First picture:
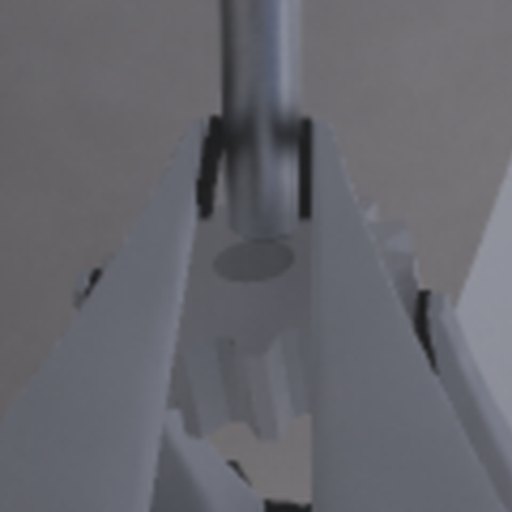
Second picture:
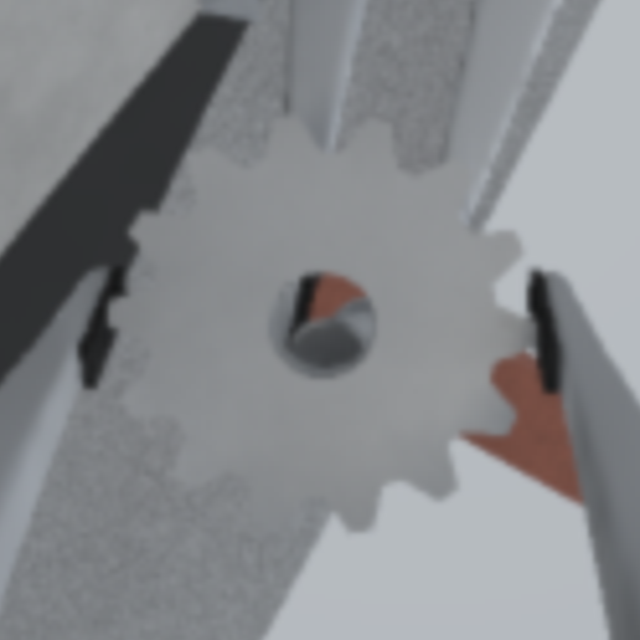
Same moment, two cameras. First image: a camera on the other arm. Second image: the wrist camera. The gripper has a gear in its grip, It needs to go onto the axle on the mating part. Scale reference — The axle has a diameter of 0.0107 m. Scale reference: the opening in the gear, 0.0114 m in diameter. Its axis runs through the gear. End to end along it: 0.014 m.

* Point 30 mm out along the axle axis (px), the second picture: (291, 378)
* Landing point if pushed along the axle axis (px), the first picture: (253, 243)
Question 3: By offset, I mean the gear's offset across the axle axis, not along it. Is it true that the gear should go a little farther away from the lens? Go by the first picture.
Yes
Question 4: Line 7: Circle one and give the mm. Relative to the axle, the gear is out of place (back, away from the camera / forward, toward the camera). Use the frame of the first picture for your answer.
Forward, toward the camera, 5.0 mm
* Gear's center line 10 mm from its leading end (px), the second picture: (323, 323)
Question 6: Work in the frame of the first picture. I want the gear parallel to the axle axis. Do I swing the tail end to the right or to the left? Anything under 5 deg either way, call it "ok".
Left
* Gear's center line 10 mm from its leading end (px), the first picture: (263, 319)
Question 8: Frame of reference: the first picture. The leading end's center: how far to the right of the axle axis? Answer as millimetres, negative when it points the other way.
-1.5
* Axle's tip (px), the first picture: (263, 225)
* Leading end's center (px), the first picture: (253, 260)
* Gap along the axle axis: 2.8 mm
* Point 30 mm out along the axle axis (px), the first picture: (268, 391)
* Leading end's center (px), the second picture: (325, 319)
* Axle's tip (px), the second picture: (328, 363)
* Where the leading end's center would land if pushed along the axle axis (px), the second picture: (327, 319)
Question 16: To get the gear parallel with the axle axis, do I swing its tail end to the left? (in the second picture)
Yes
